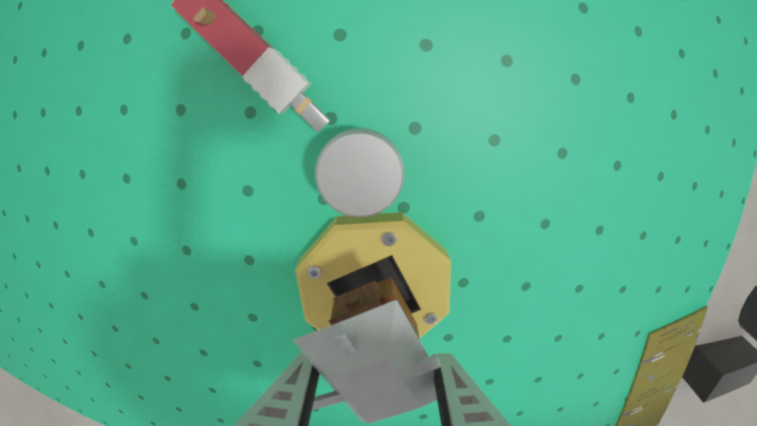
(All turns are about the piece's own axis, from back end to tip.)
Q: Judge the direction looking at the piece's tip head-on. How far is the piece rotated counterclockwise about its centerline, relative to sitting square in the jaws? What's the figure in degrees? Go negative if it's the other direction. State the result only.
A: -27

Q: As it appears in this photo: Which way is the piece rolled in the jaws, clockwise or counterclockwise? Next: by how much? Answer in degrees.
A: counterclockwise, 27°

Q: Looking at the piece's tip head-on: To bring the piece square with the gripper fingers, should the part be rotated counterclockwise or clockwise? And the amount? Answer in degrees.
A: counterclockwise, 27°

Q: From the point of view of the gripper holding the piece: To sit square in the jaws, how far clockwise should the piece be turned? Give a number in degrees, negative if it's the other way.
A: 27
